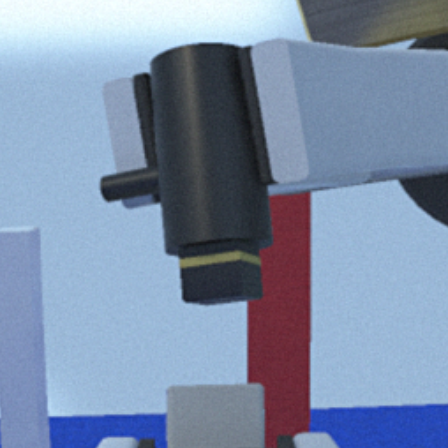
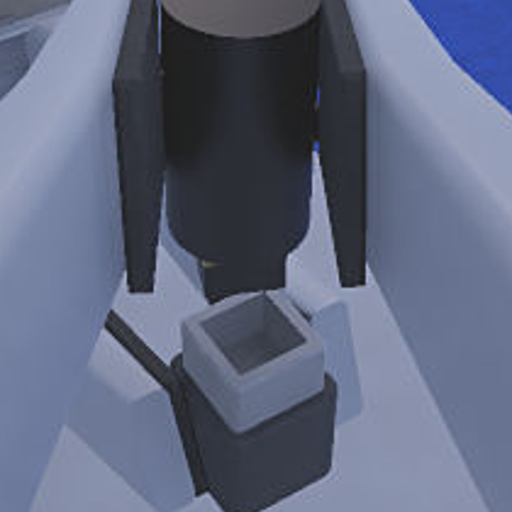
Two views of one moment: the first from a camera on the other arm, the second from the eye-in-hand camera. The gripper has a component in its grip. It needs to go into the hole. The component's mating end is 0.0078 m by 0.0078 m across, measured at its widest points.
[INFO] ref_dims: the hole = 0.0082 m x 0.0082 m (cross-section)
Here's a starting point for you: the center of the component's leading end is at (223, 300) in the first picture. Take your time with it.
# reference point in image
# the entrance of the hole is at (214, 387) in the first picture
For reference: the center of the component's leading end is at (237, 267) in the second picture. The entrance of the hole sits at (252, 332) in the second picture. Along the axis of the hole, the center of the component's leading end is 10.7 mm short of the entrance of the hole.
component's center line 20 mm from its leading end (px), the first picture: (209, 144)
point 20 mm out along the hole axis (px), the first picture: (211, 228)
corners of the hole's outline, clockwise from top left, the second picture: (198, 322), (264, 291), (308, 341), (240, 376)
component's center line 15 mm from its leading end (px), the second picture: (238, 146)
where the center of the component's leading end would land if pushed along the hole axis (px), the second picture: (238, 334)
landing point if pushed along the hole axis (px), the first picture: (226, 387)
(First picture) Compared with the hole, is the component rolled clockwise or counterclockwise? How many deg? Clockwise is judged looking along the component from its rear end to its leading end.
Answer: 21 deg clockwise
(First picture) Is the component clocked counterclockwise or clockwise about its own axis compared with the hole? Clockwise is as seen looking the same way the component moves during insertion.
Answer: clockwise
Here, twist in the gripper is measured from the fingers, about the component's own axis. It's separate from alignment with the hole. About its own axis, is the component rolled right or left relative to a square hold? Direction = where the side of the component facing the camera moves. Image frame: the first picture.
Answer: right
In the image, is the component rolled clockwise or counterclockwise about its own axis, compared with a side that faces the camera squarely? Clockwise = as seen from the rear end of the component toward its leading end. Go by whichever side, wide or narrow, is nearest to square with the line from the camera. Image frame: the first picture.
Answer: clockwise
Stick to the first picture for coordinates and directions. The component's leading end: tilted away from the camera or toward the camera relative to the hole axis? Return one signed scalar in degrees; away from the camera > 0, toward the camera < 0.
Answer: 4
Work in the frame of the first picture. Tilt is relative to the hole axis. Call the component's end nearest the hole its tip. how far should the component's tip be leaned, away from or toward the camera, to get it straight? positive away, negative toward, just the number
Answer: -4°
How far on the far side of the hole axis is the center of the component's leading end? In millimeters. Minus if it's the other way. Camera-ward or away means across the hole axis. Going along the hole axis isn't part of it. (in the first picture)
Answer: -0.5
